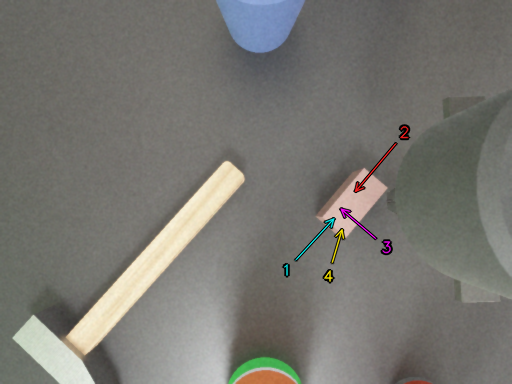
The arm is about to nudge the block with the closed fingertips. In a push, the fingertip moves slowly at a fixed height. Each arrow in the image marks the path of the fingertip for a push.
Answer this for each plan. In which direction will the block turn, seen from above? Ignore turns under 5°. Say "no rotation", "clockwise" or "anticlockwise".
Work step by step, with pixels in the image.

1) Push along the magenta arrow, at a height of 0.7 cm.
Center of mass: (349, 202)
Path: (375, 238) to (341, 209)
Looking along the push, its line passes 0.7 cm left of the center of mass.
Pushing on the left turns it clockwise.
Answer: clockwise
